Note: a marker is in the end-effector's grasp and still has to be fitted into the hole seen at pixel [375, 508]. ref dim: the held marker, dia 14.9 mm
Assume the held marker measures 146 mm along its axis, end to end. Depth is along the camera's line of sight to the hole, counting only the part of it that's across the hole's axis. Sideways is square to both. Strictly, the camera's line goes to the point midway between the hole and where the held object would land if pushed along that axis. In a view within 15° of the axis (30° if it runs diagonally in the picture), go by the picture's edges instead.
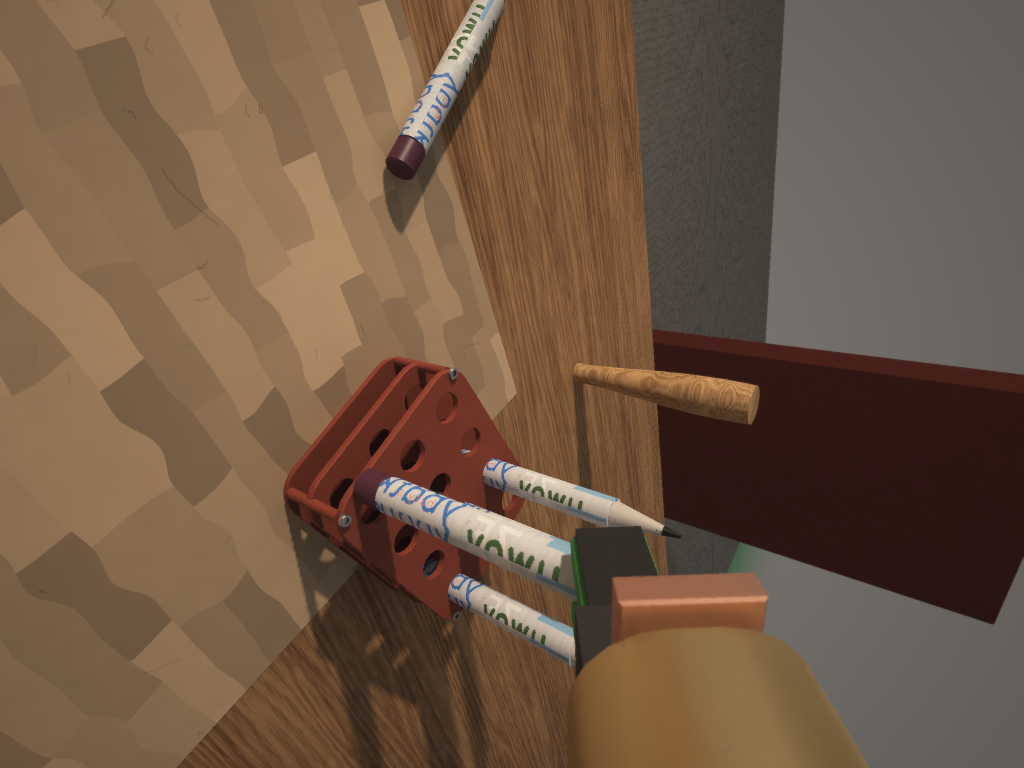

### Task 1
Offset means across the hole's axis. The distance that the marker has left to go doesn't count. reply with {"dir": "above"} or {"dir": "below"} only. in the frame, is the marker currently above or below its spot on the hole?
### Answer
{"dir": "above"}
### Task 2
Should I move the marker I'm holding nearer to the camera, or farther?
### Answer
I should move it farther.
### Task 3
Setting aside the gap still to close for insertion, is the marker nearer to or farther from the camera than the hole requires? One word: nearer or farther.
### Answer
nearer
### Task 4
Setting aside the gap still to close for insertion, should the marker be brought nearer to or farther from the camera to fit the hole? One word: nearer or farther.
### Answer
farther
